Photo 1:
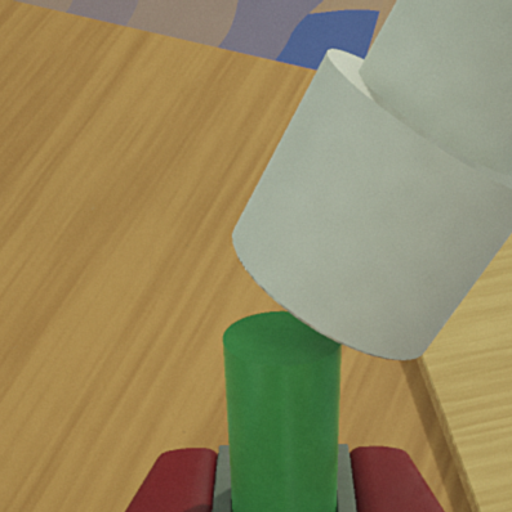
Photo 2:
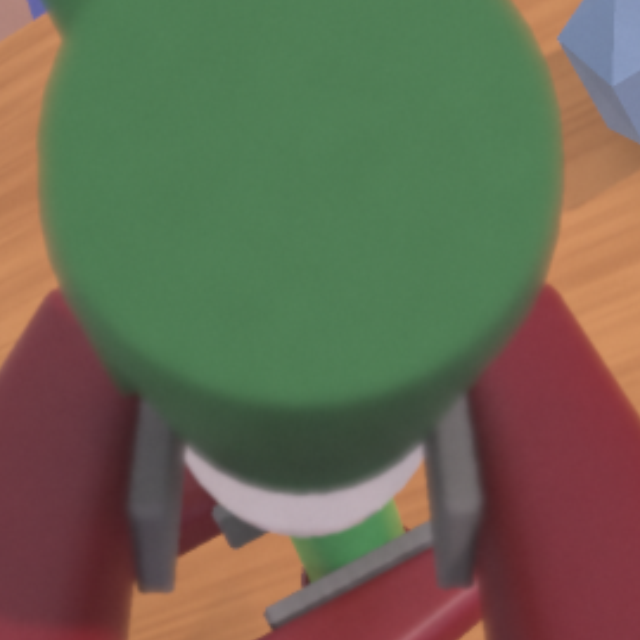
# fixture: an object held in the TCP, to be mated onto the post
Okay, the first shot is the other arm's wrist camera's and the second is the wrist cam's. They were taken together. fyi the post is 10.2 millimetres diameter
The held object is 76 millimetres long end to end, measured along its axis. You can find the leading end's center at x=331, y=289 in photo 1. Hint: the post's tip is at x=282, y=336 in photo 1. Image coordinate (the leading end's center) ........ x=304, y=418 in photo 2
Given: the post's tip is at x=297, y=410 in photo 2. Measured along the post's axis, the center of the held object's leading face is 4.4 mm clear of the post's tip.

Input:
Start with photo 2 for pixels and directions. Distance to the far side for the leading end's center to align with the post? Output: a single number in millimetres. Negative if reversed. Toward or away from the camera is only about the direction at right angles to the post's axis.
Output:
4.0
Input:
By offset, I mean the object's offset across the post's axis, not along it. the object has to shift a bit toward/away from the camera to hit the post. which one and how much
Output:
away, 4.0 mm
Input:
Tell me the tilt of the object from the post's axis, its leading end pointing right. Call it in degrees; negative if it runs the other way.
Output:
-2
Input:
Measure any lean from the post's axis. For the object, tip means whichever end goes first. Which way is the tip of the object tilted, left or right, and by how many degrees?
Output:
Left, 2 degrees
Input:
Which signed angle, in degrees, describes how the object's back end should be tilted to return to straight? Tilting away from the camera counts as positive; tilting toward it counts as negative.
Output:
+29°
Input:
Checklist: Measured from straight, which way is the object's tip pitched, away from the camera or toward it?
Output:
The tip is pitched 29° away from the camera.
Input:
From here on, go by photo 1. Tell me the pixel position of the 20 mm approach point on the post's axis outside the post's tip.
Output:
x=279, y=82
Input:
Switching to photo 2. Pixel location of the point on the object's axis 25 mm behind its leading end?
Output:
x=303, y=376
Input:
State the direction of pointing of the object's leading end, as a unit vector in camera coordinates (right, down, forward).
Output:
[-0.03, 0.14, 0.99]
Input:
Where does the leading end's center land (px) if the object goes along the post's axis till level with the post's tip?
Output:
x=315, y=447
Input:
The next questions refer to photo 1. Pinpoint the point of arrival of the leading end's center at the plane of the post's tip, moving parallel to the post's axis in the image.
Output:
x=330, y=338
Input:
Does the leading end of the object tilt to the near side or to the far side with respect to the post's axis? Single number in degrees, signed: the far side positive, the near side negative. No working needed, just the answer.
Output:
0
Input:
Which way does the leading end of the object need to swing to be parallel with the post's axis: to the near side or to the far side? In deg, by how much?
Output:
0°
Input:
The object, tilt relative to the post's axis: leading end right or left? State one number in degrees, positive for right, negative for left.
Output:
-29
